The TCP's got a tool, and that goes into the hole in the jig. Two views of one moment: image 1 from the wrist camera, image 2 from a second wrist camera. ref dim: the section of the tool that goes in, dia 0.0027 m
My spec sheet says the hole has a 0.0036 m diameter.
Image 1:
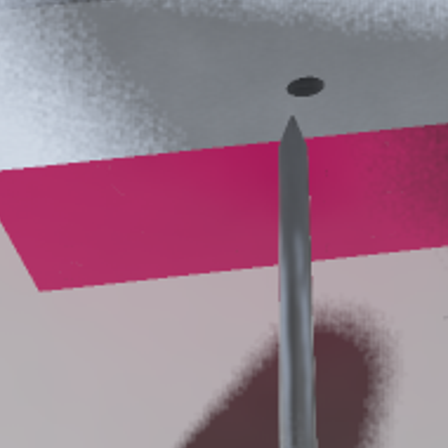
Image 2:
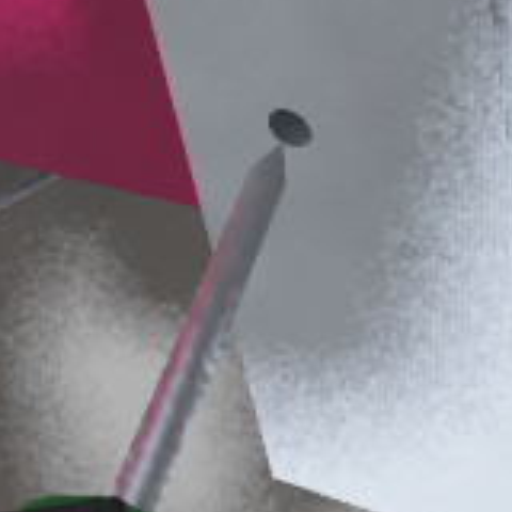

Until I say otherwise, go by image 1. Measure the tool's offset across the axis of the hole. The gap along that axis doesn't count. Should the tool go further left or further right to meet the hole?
right
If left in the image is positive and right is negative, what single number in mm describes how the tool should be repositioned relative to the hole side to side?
-1.6 mm
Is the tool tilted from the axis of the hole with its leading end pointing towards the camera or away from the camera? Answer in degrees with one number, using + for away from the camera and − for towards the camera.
16.1
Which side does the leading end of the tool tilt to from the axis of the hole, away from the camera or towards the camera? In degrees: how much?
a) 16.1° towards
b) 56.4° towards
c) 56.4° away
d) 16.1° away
d
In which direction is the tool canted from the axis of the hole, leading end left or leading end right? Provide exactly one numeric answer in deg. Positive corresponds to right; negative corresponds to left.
4.7
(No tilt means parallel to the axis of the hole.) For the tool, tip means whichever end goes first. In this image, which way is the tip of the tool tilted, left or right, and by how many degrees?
Right, 4.7 degrees
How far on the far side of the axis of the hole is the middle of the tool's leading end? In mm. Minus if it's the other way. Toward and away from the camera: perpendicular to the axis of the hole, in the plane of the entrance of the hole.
-1.8
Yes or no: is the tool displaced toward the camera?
Yes
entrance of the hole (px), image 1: x=305, y=87
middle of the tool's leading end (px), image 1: x=292, y=117
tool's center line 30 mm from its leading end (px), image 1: x=297, y=399
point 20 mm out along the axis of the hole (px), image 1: x=333, y=283
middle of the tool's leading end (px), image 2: x=280, y=146
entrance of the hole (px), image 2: x=289, y=128
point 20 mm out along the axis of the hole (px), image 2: x=152, y=307
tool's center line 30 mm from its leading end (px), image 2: x=161, y=433
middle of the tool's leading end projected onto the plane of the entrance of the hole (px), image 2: x=305, y=113
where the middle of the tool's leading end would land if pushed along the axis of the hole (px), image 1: x=287, y=80
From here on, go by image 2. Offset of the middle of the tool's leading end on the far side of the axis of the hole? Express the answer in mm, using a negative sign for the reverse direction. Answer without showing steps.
-2.4
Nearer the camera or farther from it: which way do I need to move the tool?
Farther from it.
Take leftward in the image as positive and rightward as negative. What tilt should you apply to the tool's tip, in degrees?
-8.8°
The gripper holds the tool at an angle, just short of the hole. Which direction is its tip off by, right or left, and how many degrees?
Left, 8.8 degrees
